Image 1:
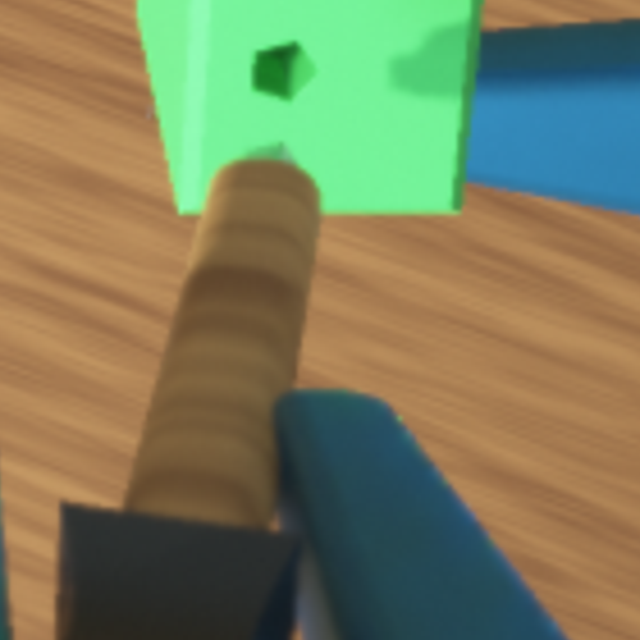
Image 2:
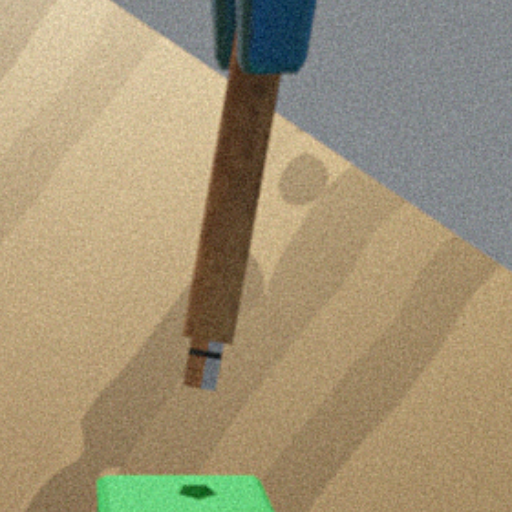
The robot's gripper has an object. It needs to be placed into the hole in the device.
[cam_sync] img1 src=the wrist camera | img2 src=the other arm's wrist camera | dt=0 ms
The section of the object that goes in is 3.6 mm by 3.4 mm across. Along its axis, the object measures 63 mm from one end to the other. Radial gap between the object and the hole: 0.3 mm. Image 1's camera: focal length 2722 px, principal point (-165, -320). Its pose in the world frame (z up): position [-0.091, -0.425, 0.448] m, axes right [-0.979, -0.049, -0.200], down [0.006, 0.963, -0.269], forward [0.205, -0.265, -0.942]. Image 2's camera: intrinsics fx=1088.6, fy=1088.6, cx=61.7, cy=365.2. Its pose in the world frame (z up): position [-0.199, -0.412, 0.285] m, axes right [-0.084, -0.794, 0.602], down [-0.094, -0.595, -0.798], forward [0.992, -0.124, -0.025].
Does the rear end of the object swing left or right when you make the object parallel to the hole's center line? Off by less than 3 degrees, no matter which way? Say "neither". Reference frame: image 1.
right

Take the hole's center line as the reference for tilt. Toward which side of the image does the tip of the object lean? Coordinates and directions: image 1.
Right

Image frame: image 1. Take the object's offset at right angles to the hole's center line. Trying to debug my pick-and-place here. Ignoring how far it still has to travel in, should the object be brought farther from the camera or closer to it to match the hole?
Farther

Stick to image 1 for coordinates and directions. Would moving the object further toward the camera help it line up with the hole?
No

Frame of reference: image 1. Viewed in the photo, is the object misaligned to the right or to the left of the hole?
Left

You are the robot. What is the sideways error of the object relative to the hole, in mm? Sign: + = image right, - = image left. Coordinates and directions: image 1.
-2.2 mm

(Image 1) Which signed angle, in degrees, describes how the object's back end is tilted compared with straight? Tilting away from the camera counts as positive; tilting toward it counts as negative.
-13.6°

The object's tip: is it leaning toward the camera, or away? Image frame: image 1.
away
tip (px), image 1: (272, 169)
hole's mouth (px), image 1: (283, 71)
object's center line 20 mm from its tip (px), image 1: (240, 317)
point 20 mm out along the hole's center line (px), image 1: (339, 259)
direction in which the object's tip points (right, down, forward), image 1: [0.23, -0.20, 0.95]
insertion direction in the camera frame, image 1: [0.00, -0.37, 0.93]
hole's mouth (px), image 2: (196, 491)
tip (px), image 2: (198, 388)
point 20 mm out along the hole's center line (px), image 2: (203, 313)
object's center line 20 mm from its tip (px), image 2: (231, 205)
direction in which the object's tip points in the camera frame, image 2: [-0.17, 0.98, 0.05]
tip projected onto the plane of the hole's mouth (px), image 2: (194, 483)
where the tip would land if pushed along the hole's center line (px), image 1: (245, 70)
